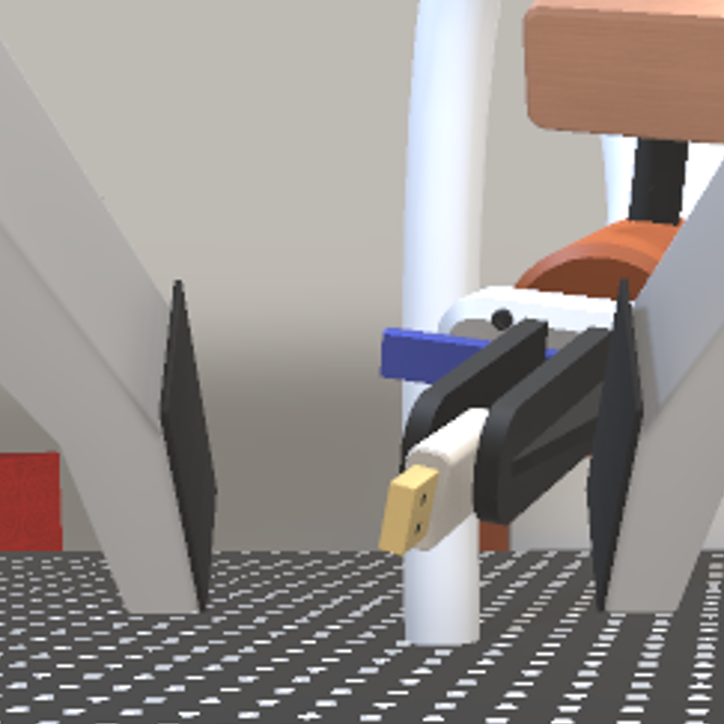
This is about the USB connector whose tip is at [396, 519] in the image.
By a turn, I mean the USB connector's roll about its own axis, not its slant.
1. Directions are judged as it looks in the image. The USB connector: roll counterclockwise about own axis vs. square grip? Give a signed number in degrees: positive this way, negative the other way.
-7

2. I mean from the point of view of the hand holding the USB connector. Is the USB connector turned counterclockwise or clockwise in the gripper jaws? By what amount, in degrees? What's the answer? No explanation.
Counterclockwise, 7°
